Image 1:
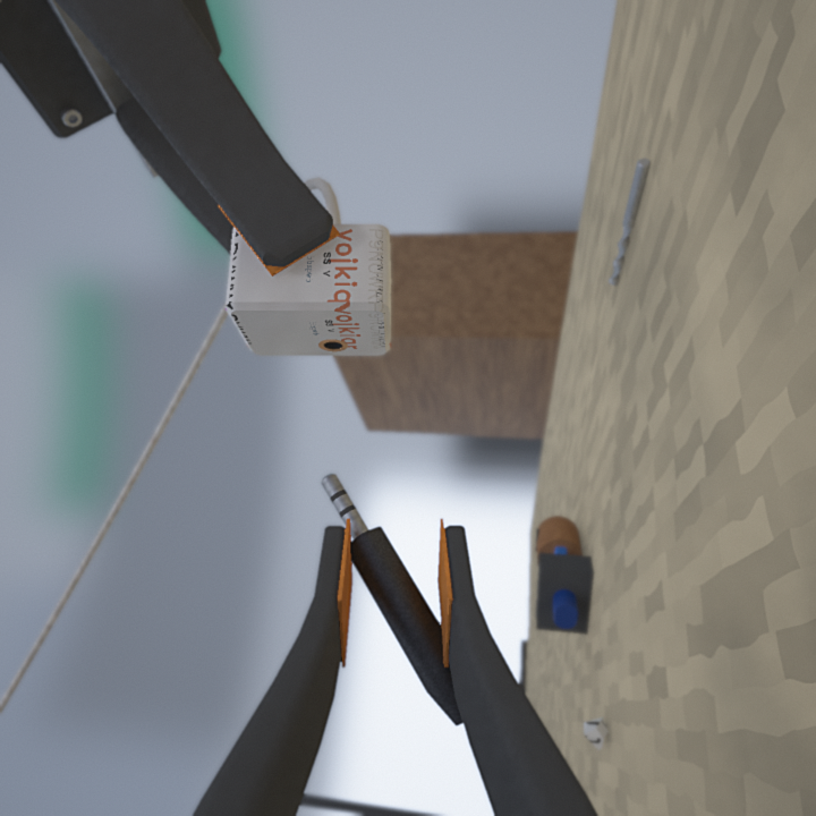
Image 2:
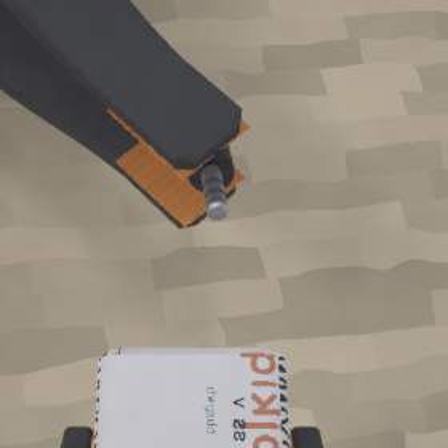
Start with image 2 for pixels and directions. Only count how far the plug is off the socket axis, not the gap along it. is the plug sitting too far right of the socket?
no
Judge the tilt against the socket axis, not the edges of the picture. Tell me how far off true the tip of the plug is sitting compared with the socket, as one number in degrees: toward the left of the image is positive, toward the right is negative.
-4.6°
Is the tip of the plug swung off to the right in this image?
Yes.
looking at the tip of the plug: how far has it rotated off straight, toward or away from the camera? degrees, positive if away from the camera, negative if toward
-31.4°
